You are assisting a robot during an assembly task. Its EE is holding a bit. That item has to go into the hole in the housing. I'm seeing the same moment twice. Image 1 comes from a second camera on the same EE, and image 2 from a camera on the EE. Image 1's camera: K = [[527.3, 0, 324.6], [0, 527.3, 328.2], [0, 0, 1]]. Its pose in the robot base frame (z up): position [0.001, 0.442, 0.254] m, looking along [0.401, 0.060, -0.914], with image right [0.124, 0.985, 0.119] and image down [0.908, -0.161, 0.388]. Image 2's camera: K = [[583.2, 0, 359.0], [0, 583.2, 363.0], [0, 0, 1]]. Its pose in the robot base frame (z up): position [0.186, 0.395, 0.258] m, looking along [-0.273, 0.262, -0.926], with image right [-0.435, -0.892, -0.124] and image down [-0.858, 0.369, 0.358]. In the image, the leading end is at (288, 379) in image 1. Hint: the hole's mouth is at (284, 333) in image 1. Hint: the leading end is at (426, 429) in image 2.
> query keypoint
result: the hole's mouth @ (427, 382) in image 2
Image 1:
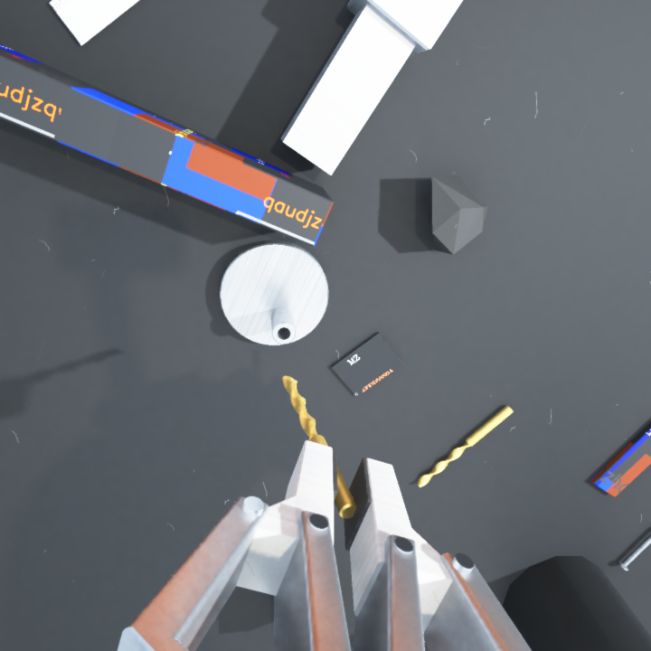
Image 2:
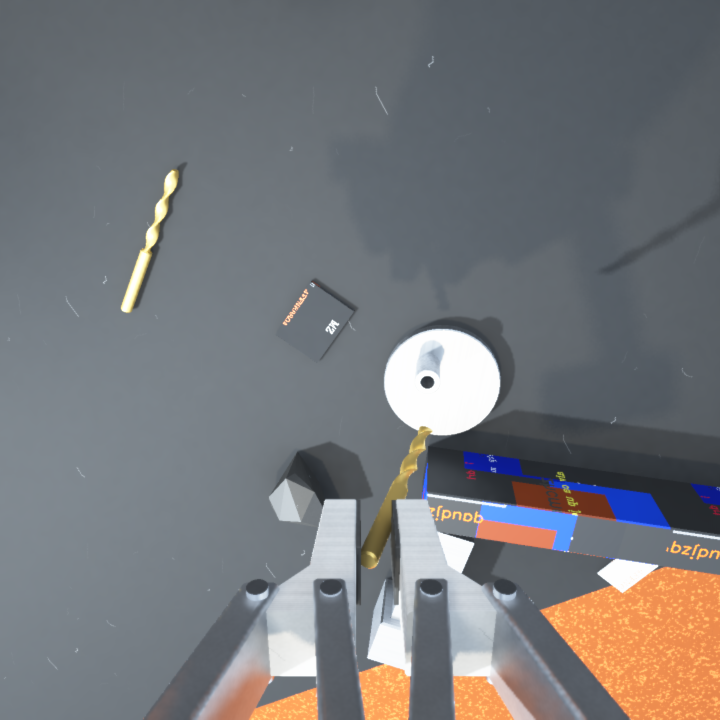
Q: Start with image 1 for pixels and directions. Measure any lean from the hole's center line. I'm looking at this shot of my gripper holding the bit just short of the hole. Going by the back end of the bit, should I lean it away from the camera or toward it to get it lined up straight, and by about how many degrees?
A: Toward the camera, 4°
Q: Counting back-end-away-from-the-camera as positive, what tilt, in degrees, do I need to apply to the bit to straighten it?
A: -4 degrees
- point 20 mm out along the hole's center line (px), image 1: (286, 352)
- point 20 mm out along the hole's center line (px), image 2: (426, 402)
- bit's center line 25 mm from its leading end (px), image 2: (410, 464)
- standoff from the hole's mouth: 44 mm
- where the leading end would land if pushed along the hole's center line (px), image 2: (428, 381)
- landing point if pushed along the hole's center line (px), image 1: (283, 334)
